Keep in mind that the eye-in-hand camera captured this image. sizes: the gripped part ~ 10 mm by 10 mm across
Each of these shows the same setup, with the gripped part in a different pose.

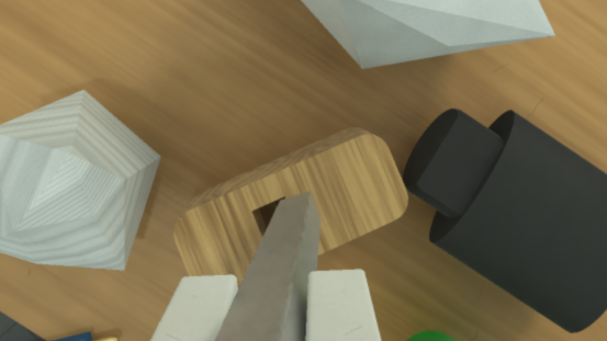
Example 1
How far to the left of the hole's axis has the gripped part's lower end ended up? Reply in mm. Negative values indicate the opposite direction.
-7.2
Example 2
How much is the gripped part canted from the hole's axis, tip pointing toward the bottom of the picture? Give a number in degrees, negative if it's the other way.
+0.3
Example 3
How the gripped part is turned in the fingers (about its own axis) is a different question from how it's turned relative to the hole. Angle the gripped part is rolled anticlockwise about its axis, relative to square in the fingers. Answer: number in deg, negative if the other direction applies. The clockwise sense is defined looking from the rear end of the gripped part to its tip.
+14.5
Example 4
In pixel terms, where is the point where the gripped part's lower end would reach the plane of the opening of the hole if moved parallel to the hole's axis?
(299, 209)

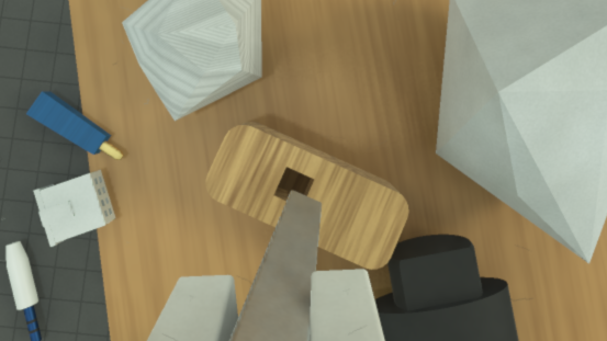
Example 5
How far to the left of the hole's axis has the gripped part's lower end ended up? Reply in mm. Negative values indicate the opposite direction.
-2.3
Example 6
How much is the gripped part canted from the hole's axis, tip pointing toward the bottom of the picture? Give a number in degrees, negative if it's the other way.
-1.2
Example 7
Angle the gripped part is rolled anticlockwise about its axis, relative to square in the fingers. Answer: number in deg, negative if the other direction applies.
-25.5
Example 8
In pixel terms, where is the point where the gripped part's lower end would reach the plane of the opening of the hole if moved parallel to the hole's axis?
(300, 195)

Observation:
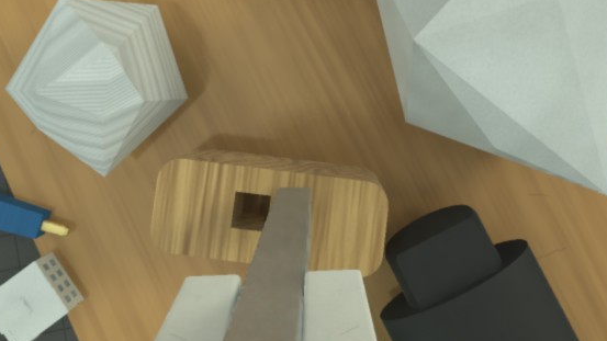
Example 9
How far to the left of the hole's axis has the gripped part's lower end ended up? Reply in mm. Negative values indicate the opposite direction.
-12.7
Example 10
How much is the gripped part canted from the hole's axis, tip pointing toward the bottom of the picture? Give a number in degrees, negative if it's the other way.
-1.8
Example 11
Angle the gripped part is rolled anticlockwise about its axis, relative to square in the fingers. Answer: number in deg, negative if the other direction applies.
-2.8
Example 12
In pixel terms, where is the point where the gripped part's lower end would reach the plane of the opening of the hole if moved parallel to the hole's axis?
(294, 204)

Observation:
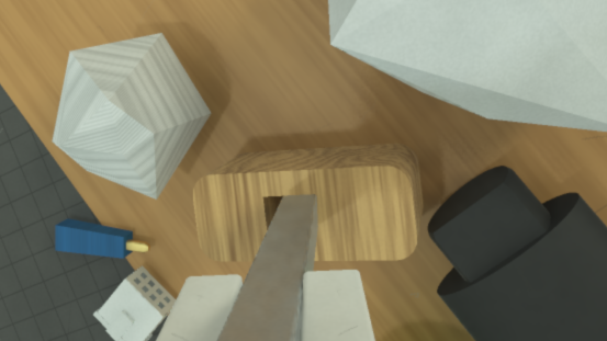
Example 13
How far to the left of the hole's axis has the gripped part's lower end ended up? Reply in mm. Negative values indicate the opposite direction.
-6.9
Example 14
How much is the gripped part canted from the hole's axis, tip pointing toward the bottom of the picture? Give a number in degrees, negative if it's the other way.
+7.6
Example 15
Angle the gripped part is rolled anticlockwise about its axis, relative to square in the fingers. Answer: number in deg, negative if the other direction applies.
0.0
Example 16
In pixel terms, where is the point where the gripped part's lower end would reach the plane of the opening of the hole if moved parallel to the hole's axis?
(303, 208)

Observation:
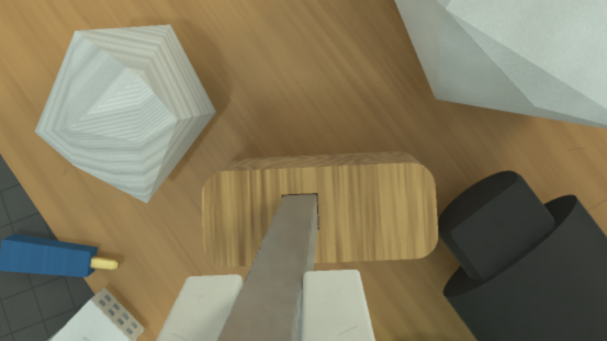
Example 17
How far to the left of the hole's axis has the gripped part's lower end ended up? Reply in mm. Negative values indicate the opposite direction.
0.0
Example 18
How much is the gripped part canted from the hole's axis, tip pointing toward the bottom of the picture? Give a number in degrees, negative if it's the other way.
0.0
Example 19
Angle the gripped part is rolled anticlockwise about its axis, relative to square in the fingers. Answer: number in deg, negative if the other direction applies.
0.0
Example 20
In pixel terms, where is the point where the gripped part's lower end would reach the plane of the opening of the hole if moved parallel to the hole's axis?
(300, 212)

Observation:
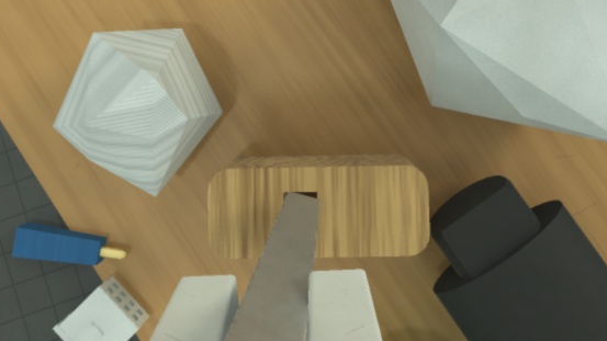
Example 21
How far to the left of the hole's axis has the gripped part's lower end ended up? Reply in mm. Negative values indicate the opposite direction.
-0.5
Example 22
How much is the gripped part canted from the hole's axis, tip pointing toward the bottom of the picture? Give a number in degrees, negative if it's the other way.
0.0
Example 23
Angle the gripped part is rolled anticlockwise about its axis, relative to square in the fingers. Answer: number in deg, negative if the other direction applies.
-17.3
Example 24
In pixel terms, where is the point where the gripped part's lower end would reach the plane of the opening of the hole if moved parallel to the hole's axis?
(302, 204)
